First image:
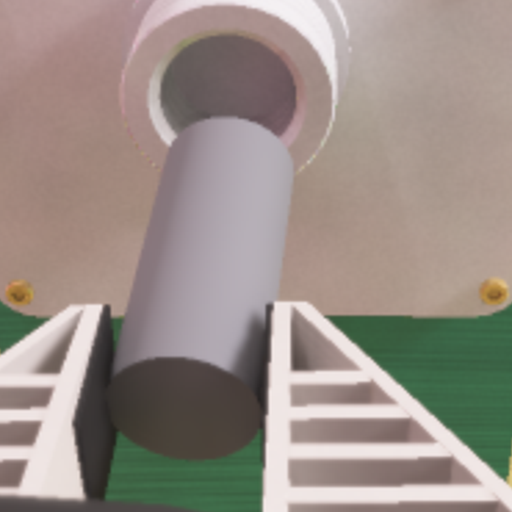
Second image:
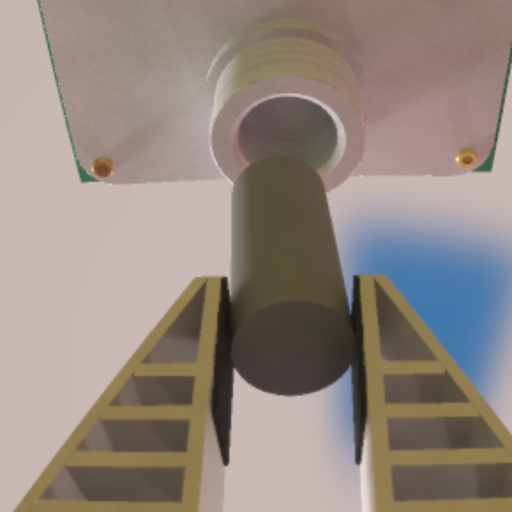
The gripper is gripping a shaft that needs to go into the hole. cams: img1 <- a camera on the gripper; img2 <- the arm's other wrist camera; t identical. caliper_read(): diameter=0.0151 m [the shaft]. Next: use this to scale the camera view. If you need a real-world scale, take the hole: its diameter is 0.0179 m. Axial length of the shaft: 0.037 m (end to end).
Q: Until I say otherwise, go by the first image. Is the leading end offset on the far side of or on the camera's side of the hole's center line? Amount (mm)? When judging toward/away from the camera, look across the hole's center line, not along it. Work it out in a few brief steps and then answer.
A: The first image: leading end at [229, 169], hole at [227, 101]
The second image: leading end at [278, 197], hole at [287, 142]
Let g be the gap along the axis, d the offset away from the first image's camera, and s the offset to the right in the first image
s ≈ 1.6 mm
In the first image it looks 7.8 mm out along the axis: 0.43 g + 0.9 d - 0.01 s = 7.8
In the second image it looks 8.9 mm out along the axis: 0.56 g - 0.81 d - 0.14 s = 8.9
Solving: g = 17.1 mm, d = 0.5 mm
Answer: Far side, 0.5 mm

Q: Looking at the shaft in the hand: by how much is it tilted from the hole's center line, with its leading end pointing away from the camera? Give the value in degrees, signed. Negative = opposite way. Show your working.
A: Leading end at [229, 169]
30 mm back along its center line: [193, 355]
If it were straight, that would be at [207, 318]
The difference has a component of 41.6 px away from the camera
At about 8.22 px/mm, that's 41.6 / 8.22 = 5.1 mm
Its back end leans asin(5.1 / 30) = 10° that way, so its leading end points towards the camera
Answer: -10

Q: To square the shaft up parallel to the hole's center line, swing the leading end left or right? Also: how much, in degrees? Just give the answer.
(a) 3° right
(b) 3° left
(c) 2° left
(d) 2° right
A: c

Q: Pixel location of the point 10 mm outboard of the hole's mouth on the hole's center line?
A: [221, 136]

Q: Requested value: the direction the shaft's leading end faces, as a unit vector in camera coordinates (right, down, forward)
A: [0.07, -0.77, 0.63]

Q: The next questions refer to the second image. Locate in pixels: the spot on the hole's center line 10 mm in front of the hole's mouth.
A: [287, 176]

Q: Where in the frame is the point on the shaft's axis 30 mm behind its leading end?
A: [290, 313]

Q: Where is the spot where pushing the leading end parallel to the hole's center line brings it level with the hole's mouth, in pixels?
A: [279, 138]

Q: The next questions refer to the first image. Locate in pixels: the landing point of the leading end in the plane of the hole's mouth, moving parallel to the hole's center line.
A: [238, 107]

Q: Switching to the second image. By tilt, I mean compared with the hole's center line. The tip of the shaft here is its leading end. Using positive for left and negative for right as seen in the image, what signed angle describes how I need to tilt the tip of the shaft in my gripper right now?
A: -3°

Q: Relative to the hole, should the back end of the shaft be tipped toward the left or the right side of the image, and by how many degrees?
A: Toward the left side, 3 degrees
